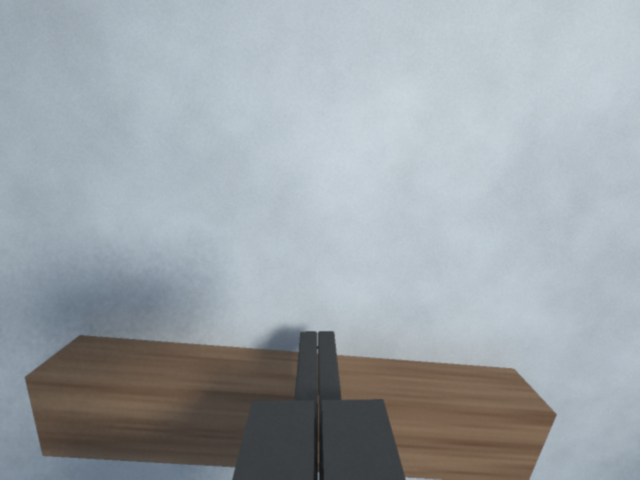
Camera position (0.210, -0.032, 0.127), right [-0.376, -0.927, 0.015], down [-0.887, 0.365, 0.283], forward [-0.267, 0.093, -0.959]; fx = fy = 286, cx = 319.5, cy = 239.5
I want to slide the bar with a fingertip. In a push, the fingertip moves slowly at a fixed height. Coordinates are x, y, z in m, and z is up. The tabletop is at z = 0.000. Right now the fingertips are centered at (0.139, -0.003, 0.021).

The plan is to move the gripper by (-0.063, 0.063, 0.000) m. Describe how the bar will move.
It slides, and turns counterclockwise by about 15° (seen from above).
